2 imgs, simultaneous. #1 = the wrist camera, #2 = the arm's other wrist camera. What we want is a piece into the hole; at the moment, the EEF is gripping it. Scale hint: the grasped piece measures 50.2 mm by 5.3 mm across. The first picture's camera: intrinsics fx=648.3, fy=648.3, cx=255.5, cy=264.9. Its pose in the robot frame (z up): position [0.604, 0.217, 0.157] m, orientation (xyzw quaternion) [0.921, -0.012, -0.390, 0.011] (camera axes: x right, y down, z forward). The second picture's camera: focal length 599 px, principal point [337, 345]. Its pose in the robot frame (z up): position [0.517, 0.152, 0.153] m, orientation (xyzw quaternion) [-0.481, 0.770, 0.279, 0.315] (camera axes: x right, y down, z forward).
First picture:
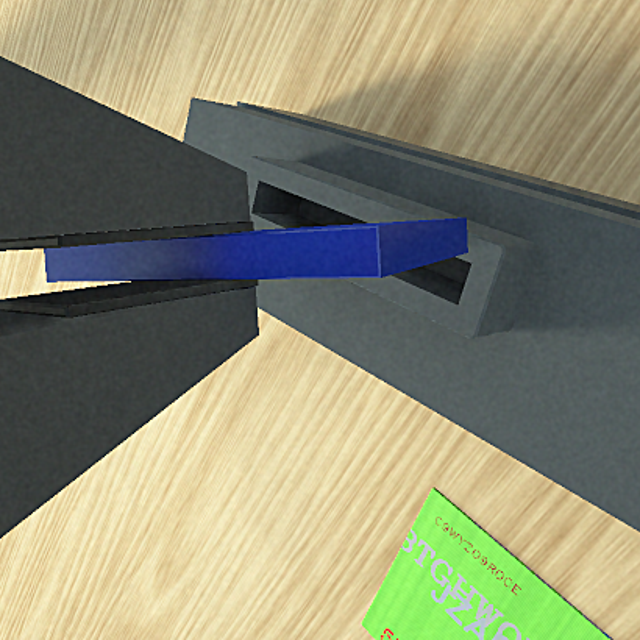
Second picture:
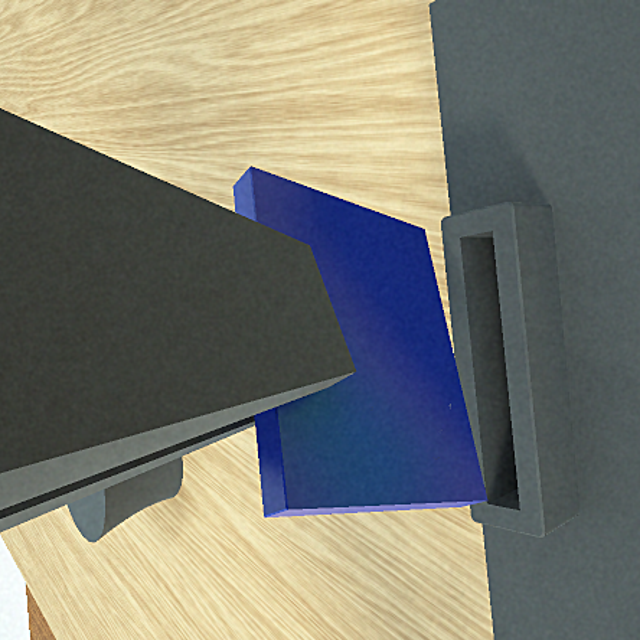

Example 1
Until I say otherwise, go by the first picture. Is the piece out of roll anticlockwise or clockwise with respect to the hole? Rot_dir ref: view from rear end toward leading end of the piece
anticlockwise
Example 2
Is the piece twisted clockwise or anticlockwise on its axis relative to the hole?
anticlockwise
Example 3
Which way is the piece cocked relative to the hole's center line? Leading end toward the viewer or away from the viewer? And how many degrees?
away, 15°
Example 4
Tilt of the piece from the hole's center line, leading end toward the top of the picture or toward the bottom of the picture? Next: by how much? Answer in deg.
up, 3°
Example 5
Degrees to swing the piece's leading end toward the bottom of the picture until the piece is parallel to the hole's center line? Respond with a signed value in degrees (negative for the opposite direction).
3
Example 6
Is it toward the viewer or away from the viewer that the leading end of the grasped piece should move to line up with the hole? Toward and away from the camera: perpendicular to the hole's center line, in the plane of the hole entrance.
away
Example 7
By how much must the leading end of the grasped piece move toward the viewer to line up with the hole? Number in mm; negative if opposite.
-4
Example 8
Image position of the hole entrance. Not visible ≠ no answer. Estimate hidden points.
[345, 234]
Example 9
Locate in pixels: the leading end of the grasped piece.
[318, 242]
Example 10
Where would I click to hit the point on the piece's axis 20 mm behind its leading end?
[259, 249]
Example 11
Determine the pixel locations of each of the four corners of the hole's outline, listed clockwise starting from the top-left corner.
[258, 180], [471, 263], [458, 305], [251, 213]
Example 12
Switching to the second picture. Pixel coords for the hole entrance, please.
[489, 372]
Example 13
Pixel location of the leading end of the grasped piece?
[442, 358]
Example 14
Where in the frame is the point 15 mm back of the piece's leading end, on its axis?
[379, 347]
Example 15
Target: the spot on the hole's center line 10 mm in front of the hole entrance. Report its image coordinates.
[456, 381]
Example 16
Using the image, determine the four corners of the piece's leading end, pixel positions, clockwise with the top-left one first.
[405, 243], [425, 229], [488, 500], [462, 507]
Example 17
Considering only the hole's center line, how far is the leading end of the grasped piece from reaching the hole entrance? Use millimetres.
13 mm
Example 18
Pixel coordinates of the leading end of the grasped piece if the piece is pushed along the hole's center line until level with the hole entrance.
[486, 348]
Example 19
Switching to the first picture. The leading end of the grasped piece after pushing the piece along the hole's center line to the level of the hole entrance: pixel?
[364, 241]
